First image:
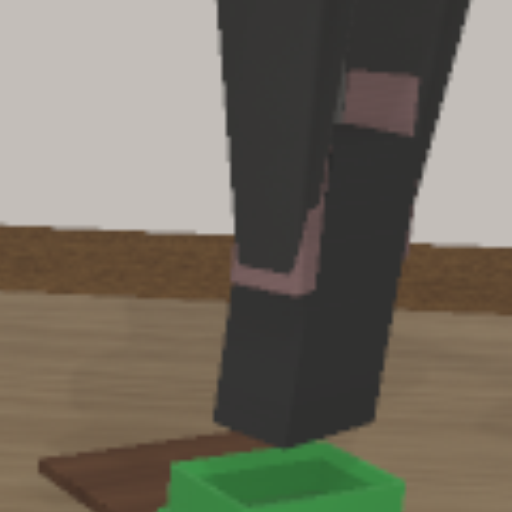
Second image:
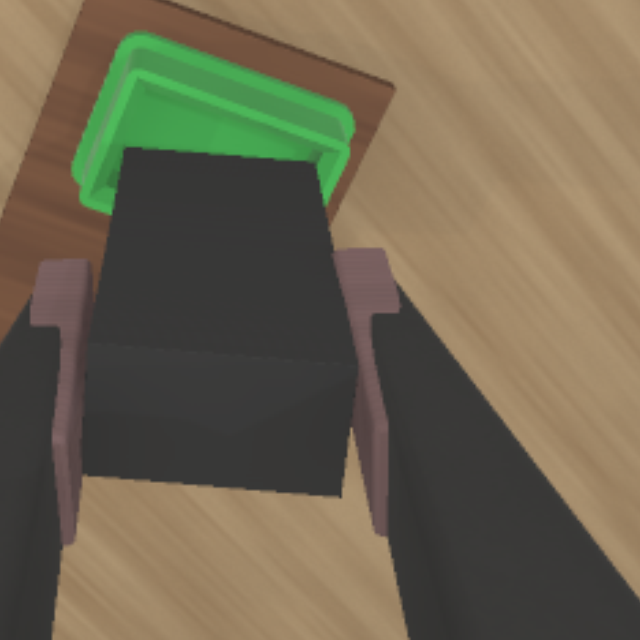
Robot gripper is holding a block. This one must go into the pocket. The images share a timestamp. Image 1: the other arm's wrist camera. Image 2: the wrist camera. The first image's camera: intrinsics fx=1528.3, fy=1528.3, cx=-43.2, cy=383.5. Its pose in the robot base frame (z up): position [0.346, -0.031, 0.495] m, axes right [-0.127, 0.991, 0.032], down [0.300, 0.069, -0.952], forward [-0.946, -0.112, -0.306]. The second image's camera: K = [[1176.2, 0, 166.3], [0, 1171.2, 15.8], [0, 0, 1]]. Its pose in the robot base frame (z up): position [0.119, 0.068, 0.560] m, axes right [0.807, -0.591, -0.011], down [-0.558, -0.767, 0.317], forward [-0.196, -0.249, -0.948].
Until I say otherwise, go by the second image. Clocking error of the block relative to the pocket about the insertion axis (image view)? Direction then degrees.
CCW 17 deg
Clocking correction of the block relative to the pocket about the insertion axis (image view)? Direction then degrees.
CW 17 deg
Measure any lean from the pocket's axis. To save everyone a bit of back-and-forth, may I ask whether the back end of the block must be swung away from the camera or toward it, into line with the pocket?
Away
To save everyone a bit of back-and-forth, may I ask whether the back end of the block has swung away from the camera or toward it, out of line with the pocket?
Toward
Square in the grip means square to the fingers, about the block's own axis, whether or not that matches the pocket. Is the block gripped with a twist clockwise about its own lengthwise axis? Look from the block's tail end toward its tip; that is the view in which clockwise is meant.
Yes
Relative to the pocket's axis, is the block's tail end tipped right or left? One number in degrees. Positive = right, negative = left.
-1
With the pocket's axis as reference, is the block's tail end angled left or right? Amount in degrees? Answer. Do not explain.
Left, 1°
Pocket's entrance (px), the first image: [287, 473]
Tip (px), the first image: [294, 422]
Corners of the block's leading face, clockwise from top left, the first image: [212, 422], [302, 397], [373, 422], [284, 450]
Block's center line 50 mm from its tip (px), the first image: [337, 152]
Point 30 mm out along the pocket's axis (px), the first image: [303, 317]
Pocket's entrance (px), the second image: [213, 174]
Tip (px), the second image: [215, 204]
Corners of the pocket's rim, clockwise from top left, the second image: [144, 93], [324, 157], [279, 252], [104, 191]
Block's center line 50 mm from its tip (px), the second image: [216, 404]
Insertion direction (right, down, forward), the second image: [0.01, -0.32, 0.95]
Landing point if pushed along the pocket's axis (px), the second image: [213, 173]
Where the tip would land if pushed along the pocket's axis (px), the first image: [288, 473]
